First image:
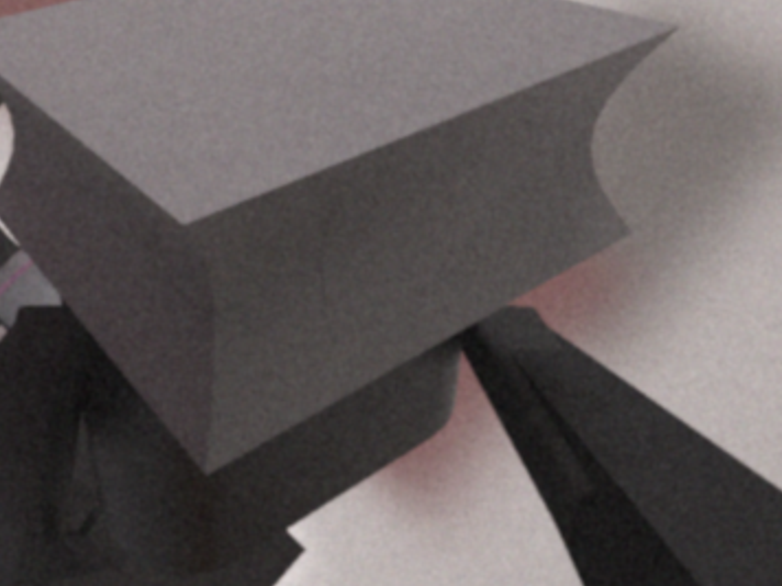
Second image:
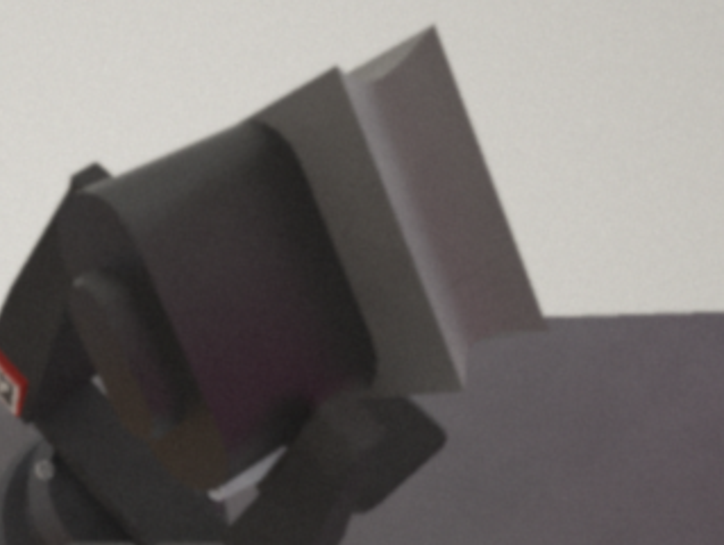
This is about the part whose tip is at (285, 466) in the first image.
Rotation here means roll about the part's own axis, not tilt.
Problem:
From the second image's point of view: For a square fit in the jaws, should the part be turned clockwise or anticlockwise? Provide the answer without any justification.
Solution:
Anticlockwise

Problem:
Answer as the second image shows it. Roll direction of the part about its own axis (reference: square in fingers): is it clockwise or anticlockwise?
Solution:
Clockwise

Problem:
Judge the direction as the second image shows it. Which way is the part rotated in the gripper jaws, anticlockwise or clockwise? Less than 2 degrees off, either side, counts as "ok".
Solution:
Clockwise

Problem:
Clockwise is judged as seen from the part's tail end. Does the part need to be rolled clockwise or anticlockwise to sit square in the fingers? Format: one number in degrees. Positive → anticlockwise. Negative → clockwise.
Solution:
-31
